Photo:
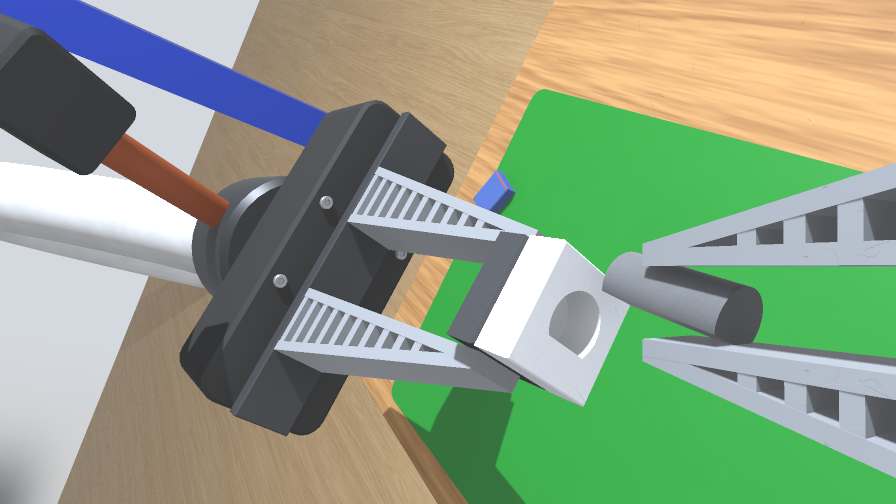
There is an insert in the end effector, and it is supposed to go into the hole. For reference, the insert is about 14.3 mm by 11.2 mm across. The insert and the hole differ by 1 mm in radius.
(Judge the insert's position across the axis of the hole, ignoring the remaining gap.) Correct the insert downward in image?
Yes
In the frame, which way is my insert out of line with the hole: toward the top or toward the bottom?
top
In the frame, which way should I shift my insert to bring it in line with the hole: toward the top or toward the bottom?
bottom
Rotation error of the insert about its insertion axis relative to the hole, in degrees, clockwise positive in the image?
-9.5
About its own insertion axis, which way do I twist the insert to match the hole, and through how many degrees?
Clockwise, through 9.5 degrees.
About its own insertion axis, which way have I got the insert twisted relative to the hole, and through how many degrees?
Counterclockwise, through 9.5 degrees.
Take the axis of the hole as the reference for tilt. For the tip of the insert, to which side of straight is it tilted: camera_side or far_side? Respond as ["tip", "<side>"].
["tip", "far_side"]
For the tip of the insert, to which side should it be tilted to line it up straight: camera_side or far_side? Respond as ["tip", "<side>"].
["tip", "camera_side"]
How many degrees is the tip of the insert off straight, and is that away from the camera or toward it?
1.8°, away from the camera
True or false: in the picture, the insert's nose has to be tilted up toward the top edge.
False
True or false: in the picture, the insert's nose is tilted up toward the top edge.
True
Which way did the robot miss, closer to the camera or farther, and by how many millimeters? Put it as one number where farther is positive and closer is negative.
+8 mm
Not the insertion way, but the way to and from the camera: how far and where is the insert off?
8 mm too far from the camera
